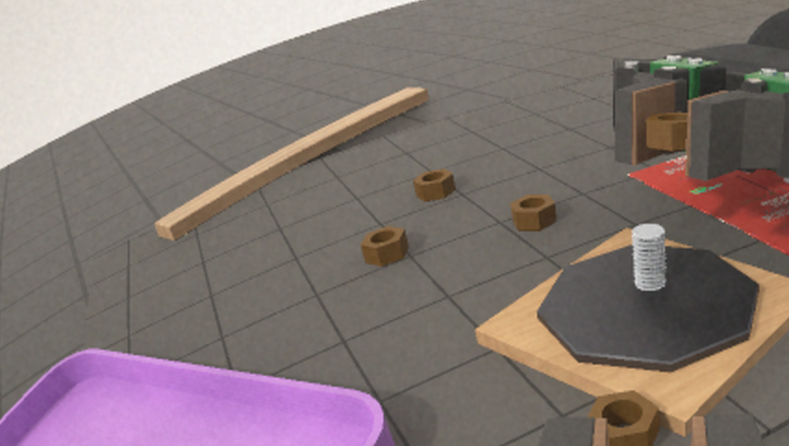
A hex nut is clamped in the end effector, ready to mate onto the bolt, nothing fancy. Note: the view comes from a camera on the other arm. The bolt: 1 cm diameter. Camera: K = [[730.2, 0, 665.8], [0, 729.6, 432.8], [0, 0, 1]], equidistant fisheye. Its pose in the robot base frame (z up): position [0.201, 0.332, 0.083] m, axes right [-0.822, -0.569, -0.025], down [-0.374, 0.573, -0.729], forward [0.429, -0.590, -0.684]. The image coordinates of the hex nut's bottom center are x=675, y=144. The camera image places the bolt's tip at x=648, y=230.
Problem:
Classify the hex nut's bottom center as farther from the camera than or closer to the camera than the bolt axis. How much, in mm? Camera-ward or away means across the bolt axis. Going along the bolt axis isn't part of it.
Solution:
14 mm farther

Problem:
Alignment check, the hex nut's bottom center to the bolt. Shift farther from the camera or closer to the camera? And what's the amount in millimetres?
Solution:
14 mm closer

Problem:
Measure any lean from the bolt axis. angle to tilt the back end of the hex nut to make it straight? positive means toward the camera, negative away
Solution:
+8°

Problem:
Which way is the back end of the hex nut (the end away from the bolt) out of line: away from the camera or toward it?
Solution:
Away from the camera

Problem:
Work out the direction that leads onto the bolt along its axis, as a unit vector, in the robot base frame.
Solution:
[0.00, 0.00, -1.00]

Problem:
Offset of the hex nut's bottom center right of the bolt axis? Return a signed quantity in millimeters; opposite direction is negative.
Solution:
9

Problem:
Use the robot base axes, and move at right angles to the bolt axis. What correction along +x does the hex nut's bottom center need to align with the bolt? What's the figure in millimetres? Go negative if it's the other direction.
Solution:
-1

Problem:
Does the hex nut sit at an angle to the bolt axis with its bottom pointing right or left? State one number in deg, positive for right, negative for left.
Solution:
0

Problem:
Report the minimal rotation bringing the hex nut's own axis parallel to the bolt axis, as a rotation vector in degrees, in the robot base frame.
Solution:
[-6, -5, 0]

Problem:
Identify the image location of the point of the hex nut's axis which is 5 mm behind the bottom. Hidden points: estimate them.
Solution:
x=675, y=128

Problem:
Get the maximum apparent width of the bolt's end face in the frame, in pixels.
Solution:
32

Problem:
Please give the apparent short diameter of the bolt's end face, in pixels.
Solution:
15

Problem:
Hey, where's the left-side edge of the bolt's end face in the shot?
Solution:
x=632, y=230

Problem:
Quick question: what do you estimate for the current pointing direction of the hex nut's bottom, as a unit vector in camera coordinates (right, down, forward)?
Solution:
[0.03, 0.82, 0.58]

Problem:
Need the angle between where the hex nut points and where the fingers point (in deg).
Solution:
89

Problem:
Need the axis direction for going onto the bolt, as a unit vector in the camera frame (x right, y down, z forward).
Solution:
[0.02, 0.73, 0.68]

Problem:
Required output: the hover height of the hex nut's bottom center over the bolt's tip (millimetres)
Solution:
22

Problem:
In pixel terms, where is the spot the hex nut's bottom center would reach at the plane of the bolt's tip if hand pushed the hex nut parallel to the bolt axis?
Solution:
x=677, y=210

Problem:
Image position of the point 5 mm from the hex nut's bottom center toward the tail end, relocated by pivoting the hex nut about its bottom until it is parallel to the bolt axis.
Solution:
x=675, y=129
